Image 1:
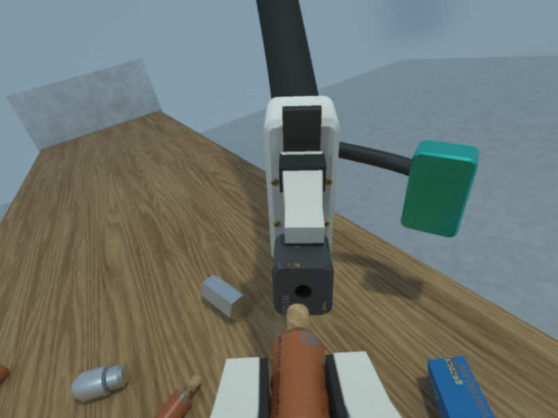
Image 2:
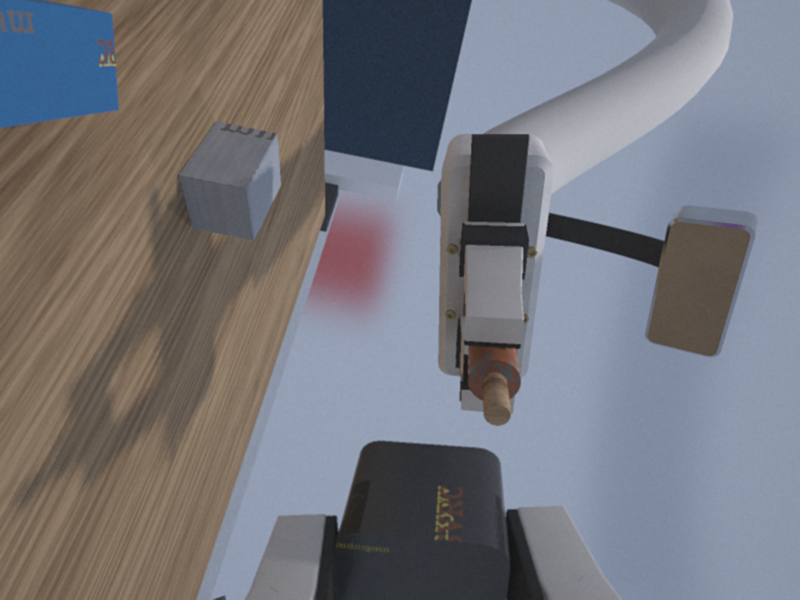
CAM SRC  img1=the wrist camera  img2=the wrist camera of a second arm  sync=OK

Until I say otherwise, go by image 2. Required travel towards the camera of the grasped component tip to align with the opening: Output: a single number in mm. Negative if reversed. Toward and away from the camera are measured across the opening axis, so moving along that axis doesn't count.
3.9

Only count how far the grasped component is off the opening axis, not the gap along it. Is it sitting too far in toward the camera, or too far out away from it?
Too far out away from it

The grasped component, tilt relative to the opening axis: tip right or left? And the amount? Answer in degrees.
0°

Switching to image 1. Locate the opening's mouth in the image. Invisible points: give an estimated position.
(303, 291)

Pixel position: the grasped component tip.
(297, 311)

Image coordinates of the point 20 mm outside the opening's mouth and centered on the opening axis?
(304, 323)

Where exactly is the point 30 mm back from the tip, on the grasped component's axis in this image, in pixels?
(299, 384)

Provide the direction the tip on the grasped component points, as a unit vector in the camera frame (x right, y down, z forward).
[0.04, -0.46, 0.89]

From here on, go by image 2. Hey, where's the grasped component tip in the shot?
(497, 415)

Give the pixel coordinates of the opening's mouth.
(431, 483)

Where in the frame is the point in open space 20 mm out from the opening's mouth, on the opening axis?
(436, 429)

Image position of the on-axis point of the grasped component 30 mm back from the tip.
(492, 361)

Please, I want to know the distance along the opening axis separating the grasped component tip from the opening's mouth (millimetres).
31.5 mm

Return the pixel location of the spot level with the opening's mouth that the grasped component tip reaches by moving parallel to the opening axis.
(504, 498)

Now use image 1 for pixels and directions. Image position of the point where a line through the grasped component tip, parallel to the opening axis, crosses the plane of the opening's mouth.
(296, 261)
